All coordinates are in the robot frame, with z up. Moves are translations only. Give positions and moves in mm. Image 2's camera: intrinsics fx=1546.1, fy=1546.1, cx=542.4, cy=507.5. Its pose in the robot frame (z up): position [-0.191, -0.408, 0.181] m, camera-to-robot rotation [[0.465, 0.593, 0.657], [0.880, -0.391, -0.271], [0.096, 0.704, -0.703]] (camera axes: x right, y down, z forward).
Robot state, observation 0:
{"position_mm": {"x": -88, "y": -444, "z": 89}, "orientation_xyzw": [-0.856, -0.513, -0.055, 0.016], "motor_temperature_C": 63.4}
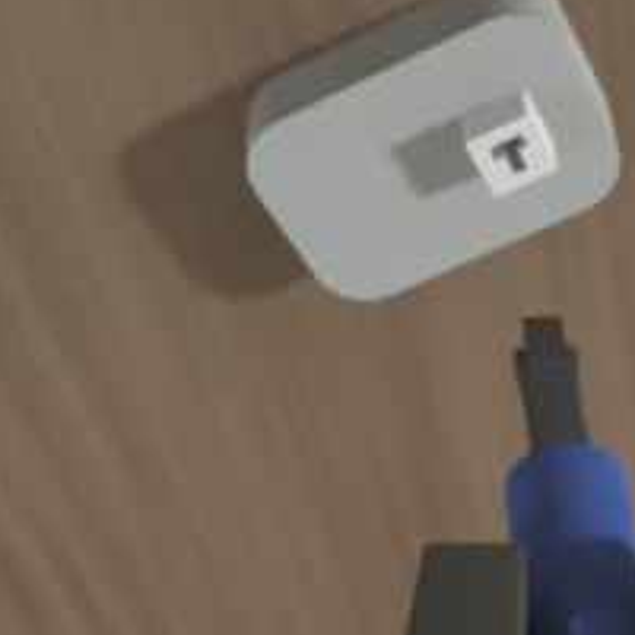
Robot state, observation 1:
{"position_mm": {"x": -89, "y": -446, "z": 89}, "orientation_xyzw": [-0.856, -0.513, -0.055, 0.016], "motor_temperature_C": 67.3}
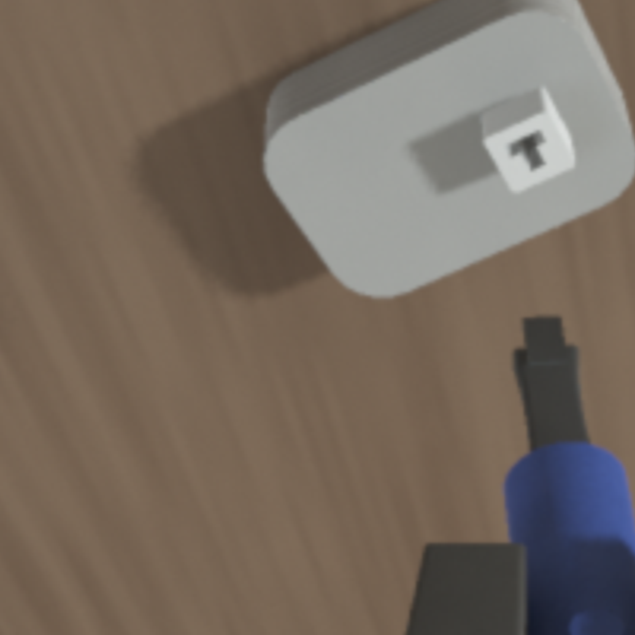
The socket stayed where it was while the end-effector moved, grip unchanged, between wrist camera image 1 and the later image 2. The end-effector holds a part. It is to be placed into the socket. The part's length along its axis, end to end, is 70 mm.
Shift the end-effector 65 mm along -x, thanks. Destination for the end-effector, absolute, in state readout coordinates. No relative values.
{"x": -154, "y": -446, "z": 89}
